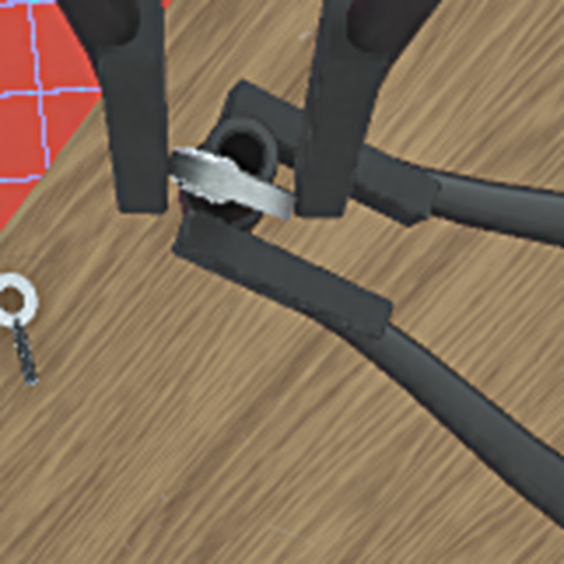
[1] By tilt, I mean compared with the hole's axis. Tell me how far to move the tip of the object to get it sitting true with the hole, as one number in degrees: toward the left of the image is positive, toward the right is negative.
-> -7°
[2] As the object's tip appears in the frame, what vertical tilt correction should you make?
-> Tip tilted down
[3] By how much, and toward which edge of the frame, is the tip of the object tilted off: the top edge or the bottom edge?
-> 17° toward the top edge
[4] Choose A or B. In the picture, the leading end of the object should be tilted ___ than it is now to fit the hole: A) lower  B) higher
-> A
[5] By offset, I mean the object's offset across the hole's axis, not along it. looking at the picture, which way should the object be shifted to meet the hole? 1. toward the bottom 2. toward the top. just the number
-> 2
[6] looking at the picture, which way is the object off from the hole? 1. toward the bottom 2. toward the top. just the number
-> 1
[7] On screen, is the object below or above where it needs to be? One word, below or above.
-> below
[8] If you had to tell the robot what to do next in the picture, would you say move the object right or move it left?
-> I'd say move it right.
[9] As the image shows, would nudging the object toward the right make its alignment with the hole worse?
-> No
